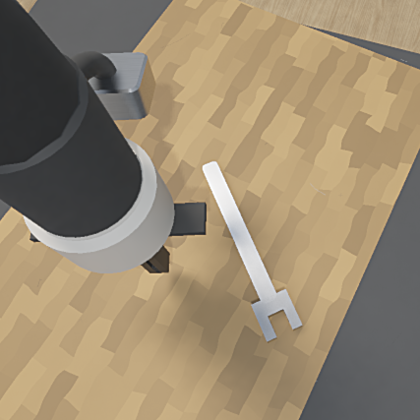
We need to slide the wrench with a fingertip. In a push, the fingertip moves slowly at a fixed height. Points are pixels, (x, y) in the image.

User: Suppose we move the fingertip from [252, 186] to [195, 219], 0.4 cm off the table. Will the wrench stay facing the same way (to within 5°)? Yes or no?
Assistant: No

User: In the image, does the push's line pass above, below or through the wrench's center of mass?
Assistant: Above it

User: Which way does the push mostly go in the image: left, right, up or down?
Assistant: left
